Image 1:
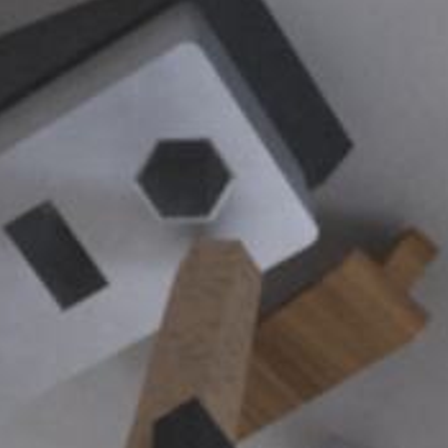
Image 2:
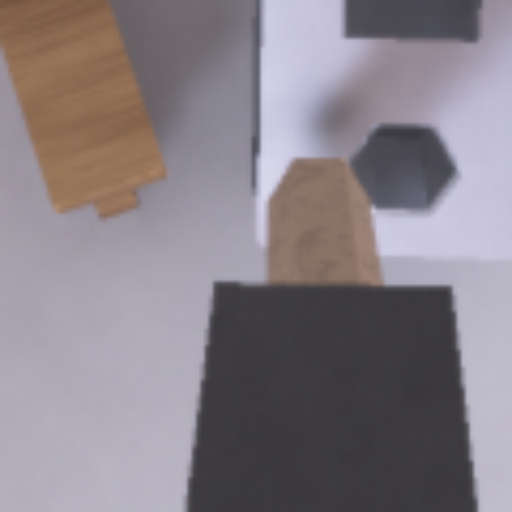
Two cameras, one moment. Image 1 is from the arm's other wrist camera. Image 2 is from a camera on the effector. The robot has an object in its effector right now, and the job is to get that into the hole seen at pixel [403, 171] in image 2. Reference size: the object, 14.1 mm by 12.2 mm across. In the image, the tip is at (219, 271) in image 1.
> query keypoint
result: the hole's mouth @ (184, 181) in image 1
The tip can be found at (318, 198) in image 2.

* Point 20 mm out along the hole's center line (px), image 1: (186, 229)
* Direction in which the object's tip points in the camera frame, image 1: [0.20, -0.43, 0.88]
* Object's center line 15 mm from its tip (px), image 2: (321, 239)
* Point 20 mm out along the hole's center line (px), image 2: (408, 240)
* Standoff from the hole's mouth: 11.6 mm
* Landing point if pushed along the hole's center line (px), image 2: (319, 160)
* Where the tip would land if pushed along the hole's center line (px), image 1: (216, 241)
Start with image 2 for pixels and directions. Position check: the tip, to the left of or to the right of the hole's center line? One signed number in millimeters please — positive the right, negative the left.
-12.0
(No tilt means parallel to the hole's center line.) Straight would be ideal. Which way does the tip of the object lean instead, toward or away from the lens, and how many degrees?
Away from the lens, 8.0°
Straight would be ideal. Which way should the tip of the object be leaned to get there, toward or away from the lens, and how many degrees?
Toward the lens, 8.0°
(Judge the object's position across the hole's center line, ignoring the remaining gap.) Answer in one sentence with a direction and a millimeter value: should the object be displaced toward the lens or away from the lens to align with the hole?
It should be displaced 2.0 mm away from the lens.
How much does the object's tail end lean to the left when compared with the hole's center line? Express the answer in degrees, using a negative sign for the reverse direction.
-2.5
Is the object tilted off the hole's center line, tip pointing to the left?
Yes
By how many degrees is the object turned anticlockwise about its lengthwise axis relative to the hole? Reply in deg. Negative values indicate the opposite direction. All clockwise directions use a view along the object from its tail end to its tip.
1.6
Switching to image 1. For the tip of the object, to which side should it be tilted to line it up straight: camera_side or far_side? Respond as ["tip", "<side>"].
["tip", "far_side"]
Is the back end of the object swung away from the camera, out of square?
Yes
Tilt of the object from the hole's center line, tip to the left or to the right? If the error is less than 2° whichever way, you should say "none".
Right
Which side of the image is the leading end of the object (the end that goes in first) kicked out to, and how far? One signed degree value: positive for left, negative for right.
-8.2°
